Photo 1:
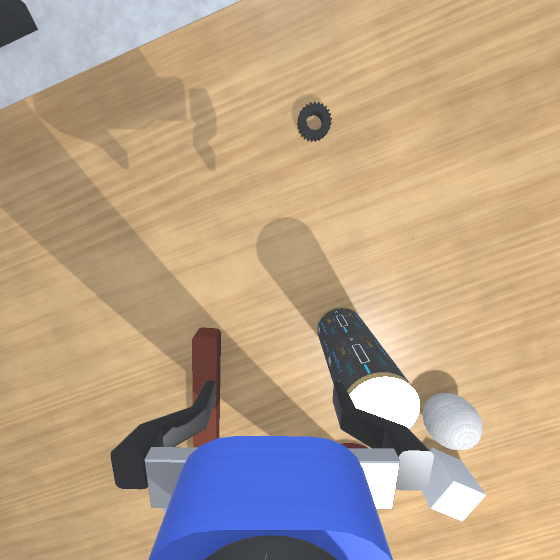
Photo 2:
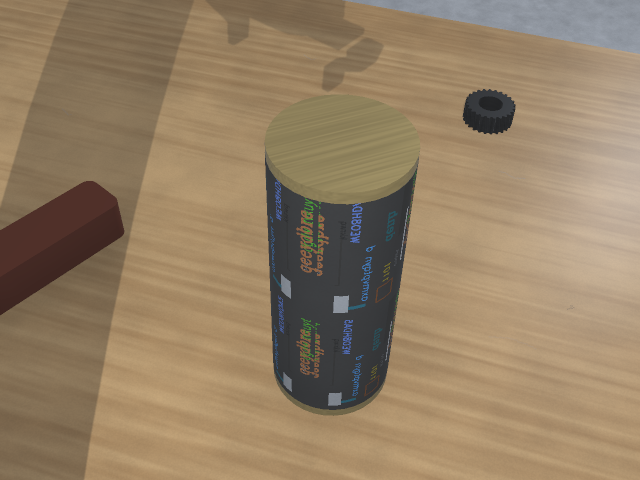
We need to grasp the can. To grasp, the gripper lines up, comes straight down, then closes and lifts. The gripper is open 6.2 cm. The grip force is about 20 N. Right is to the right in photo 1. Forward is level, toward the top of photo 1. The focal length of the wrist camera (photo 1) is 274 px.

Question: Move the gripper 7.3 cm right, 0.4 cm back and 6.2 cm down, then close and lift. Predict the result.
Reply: The fingers miss it, and close on air.

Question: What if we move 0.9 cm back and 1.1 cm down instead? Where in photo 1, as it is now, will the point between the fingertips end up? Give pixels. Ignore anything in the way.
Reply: (274, 392)

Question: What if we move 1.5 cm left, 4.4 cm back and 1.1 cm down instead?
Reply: (250, 443)

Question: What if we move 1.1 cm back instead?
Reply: (274, 409)

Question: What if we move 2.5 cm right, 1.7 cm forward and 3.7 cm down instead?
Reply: (313, 330)

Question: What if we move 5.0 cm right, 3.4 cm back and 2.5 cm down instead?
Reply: (352, 411)

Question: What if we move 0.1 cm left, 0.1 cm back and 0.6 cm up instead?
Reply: (272, 402)

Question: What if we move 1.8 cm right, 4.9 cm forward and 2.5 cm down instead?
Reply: (305, 289)
